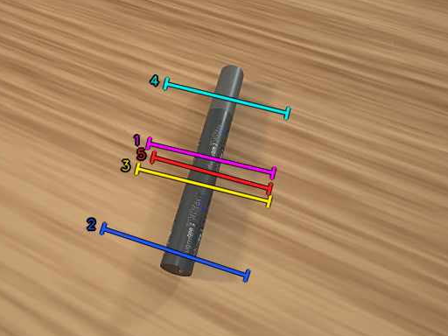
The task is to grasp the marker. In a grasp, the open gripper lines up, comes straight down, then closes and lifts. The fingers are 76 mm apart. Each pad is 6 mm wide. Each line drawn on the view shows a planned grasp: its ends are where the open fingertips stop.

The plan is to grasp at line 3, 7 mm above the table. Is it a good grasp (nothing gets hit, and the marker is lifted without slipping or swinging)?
Yes.
